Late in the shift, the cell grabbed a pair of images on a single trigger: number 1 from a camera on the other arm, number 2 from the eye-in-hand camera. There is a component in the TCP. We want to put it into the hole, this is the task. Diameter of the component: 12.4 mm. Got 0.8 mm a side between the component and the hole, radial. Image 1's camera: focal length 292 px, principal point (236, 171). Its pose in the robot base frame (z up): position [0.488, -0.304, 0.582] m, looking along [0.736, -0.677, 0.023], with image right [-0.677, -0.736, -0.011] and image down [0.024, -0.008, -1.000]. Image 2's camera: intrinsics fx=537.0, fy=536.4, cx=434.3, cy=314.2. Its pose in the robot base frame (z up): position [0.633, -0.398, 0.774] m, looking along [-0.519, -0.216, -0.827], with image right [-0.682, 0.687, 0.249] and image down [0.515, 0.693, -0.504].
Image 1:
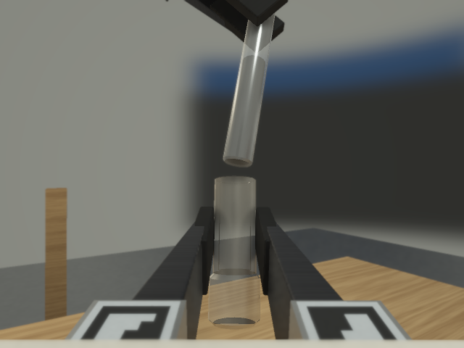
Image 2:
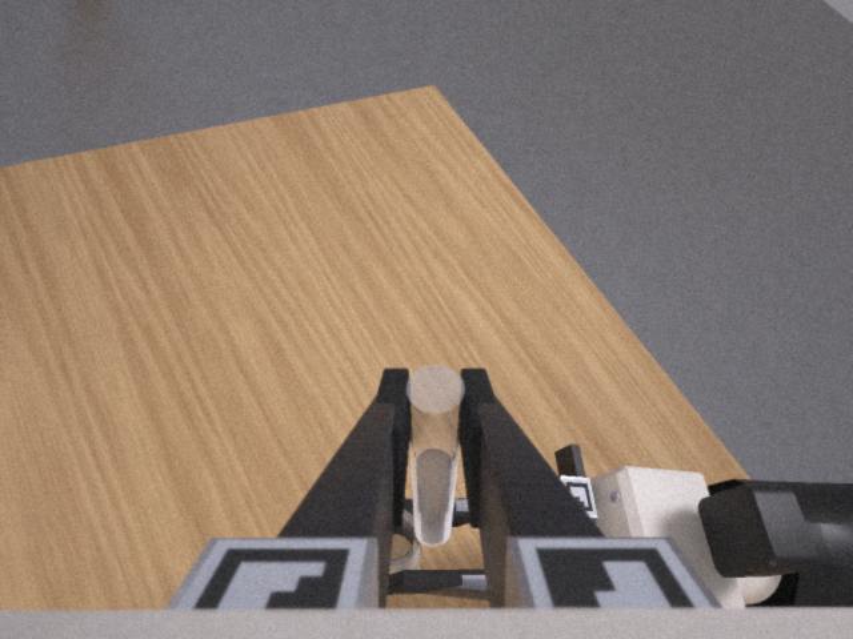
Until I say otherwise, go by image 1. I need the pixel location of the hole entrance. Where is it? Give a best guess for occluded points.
(235, 180)

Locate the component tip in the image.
(237, 163)

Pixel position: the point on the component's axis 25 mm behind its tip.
(246, 109)

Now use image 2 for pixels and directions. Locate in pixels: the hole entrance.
(393, 536)

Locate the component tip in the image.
(432, 529)

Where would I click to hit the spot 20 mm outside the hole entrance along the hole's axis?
(392, 524)

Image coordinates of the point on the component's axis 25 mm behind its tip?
(433, 500)

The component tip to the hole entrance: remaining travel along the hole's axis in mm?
5 mm

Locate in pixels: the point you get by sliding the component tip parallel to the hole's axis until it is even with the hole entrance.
(432, 531)

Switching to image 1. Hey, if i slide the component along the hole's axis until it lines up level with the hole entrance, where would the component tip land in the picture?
(237, 173)

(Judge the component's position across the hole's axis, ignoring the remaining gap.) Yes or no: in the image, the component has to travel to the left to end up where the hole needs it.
Yes

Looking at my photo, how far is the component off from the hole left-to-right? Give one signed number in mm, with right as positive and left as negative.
+1 mm

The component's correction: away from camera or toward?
Away from the camera.

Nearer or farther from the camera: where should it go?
farther

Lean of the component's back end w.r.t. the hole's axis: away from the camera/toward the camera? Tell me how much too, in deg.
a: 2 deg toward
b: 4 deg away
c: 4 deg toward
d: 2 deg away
d

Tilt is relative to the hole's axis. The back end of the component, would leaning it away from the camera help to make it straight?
No

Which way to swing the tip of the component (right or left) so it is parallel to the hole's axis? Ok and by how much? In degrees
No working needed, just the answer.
Right, 9 deg

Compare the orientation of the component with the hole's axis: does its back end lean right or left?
Right
